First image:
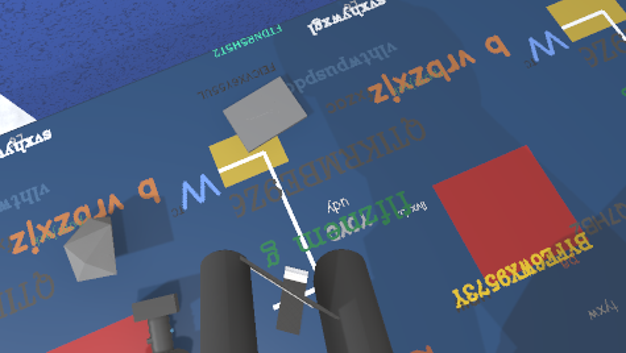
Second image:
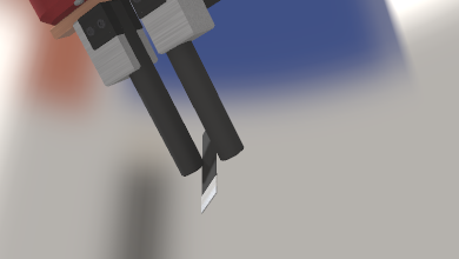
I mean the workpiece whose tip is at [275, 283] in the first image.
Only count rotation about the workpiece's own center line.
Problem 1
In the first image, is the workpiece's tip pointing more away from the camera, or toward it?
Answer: away
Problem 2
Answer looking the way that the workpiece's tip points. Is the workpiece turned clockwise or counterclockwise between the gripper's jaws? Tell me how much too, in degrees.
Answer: 31.1° clockwise
